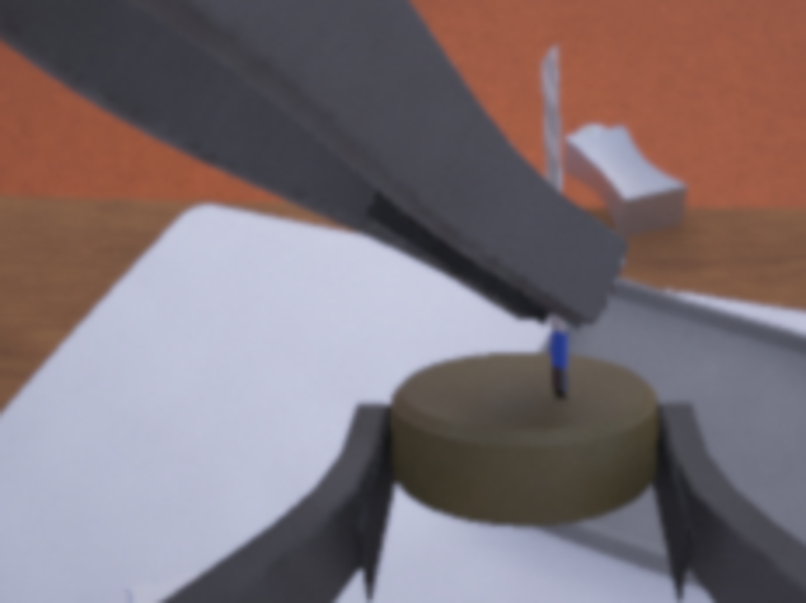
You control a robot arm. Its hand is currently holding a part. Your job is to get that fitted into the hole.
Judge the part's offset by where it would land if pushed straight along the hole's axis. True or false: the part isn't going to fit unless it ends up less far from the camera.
False

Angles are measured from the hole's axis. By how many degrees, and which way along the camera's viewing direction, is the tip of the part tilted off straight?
13° toward the camera

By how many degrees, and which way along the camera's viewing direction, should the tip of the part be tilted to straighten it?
13° away from the camera

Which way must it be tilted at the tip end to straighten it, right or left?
left

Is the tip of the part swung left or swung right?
It's swung right.
